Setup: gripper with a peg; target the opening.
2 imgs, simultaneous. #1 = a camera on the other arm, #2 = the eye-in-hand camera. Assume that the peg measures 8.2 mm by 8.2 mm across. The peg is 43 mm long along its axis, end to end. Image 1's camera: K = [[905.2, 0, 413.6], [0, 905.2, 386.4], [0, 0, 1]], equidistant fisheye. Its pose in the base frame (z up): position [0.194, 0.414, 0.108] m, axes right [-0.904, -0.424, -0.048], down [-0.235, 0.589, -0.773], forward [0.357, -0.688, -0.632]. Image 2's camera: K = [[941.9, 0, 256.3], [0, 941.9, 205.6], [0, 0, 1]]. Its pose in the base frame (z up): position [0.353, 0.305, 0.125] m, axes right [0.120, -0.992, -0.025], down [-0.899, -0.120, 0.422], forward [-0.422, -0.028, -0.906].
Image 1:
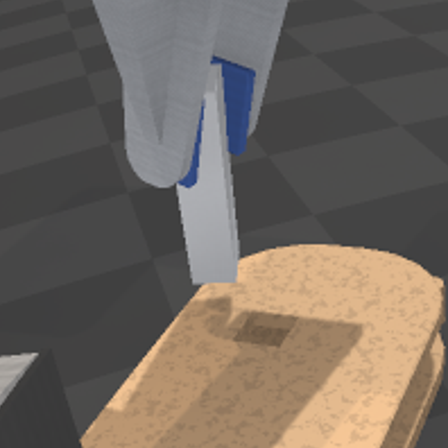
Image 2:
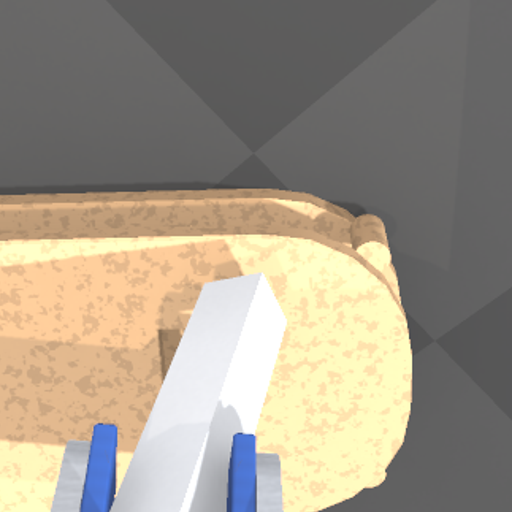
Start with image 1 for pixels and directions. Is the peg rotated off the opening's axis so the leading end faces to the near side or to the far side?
Far side

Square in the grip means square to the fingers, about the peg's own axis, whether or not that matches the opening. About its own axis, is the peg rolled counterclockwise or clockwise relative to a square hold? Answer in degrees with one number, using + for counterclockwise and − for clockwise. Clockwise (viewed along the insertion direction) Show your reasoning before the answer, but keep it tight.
Across its leading end, its midline runs from (195, 268) to (238, 268)
Square in the fingers, that would run from (198, 261) to (234, 275)
So it's rolled about 29° counterclockwise
Answer: 29

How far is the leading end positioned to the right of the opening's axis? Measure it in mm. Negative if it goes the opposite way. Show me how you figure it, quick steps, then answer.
Leading end at (216, 268), opening at (265, 328)
Gap along the axis ≈ 6.3 mm
Pushed straight in, it lands at (222, 296)
Its miss has a component of 36.7 px left
Scale that way ≈ 5.36 px/mm
Offset = 36.7 / 5.36 = 6.8 mm
Answer: -6.8

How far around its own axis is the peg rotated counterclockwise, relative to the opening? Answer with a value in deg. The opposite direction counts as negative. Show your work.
Across its leading end, its midline runs from (195, 268) to (238, 268)
Matched to the opening, that would run from (196, 263) to (236, 273)
So it's rolled about 20° counterclockwise
Answer: 20

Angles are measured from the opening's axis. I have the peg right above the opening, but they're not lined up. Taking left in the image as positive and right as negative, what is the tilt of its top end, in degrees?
-3°

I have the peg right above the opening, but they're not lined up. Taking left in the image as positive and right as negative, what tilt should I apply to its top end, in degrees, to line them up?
3°

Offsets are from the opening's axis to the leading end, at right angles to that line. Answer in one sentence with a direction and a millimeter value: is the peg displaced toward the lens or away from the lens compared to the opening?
It is displaced 13.5 mm away from the lens.

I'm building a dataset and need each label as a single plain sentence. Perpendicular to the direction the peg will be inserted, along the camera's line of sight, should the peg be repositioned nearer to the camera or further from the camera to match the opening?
It should be repositioned nearer to the camera.
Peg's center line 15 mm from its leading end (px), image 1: (208, 209)
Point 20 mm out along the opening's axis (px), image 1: (248, 231)
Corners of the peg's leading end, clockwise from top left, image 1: (197, 253), (239, 252), (236, 283), (192, 284)
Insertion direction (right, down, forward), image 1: [0.05, 0.77, 0.63]
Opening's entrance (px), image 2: (193, 358)
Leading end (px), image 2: (246, 300)
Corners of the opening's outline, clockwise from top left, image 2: (157, 330), (225, 328), (229, 385), (163, 386)
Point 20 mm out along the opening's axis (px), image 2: (179, 452)
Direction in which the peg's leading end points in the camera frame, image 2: [0.22, -0.57, 0.79]
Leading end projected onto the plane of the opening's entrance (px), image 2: (248, 276)
